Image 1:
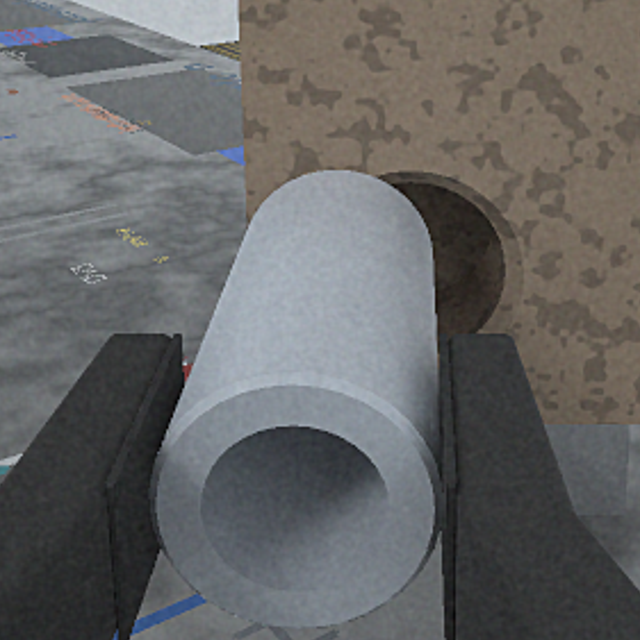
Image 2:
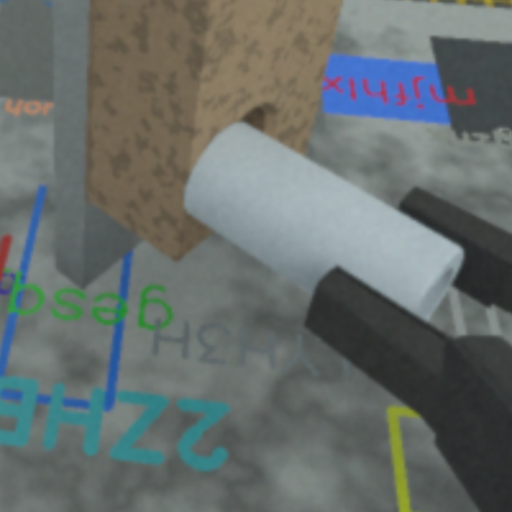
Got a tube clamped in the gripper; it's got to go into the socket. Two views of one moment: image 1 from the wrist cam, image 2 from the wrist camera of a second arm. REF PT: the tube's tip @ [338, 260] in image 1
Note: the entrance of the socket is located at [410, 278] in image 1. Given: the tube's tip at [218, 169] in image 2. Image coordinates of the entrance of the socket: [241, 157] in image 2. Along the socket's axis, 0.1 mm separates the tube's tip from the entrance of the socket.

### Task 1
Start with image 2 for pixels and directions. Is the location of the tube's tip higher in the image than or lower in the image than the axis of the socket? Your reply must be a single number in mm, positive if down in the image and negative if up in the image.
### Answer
4.7
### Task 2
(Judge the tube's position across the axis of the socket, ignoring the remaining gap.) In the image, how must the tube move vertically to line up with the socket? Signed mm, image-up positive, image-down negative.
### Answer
+4.7 mm
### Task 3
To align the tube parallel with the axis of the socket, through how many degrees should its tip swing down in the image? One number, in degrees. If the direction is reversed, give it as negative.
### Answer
0
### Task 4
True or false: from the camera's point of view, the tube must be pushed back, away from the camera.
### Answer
True
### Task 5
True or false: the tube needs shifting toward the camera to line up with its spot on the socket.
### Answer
False
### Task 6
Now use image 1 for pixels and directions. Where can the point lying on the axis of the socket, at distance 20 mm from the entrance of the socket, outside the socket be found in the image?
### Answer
[410, 357]
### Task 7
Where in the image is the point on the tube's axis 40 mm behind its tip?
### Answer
[306, 444]
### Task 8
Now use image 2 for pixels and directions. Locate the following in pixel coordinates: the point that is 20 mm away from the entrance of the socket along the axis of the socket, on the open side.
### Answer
[319, 204]
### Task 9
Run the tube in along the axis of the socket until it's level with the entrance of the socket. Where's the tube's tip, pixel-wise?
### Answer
[217, 168]
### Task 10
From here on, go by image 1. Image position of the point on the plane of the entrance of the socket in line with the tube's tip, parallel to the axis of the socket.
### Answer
[338, 259]
